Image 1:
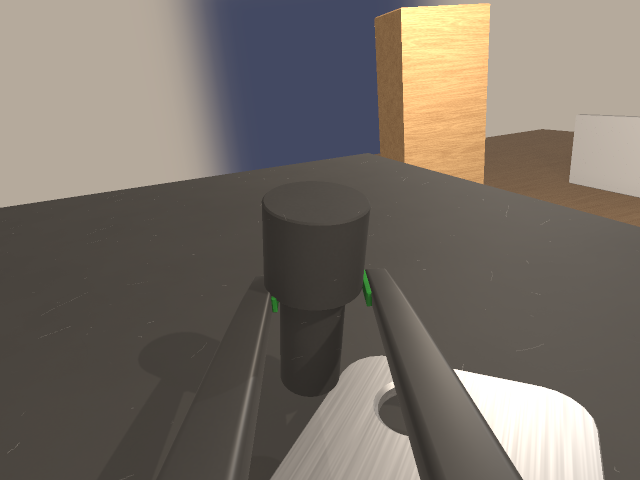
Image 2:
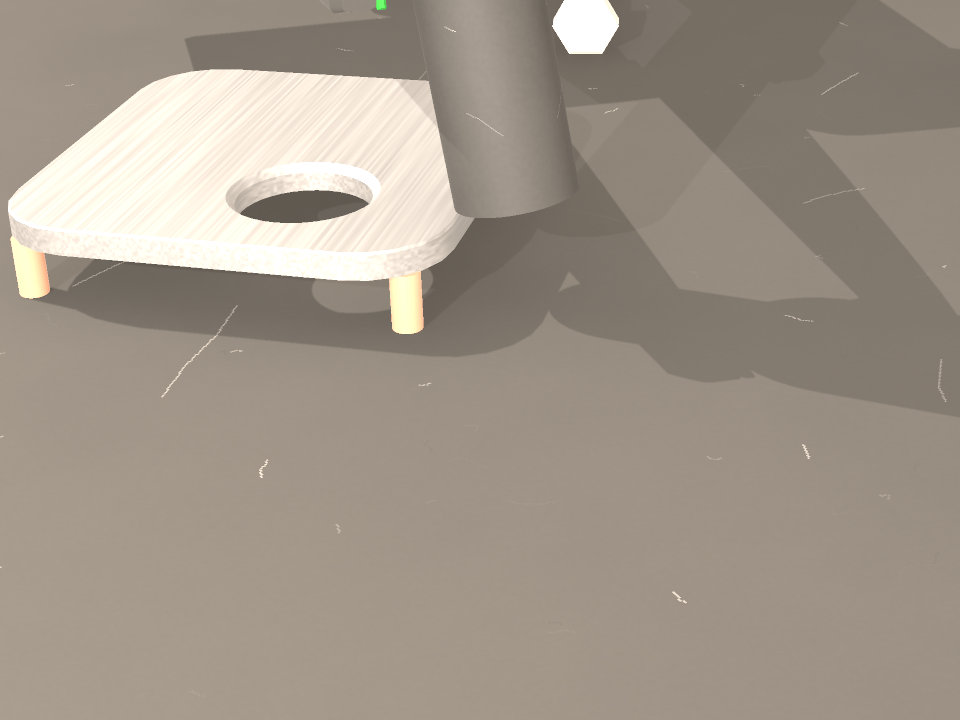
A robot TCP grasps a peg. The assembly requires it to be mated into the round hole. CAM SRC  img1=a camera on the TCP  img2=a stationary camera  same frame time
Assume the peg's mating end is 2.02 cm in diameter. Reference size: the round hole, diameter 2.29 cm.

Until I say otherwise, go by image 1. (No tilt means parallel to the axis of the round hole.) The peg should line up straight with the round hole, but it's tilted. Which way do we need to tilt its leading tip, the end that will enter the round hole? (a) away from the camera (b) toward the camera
b

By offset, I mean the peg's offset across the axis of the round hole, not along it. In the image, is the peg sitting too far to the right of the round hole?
No

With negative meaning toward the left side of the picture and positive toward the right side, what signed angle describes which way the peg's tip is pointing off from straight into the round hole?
-8°

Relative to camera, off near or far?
Far

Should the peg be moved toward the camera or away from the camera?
toward the camera
